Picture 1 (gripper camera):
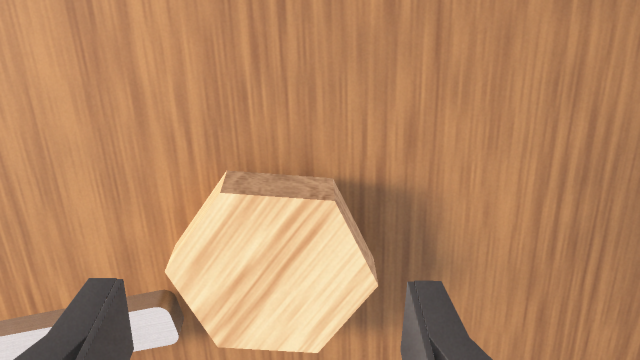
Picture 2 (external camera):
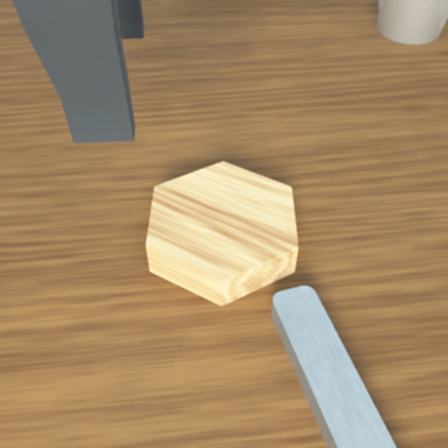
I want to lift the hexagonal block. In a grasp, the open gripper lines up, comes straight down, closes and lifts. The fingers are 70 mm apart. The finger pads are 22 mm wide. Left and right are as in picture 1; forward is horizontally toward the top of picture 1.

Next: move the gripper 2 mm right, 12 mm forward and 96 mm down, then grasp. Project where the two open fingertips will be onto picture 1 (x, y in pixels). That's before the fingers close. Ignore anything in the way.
[197, 133] and [375, 135]

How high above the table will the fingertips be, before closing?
5 mm

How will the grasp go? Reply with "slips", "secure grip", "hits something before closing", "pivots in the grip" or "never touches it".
never touches it
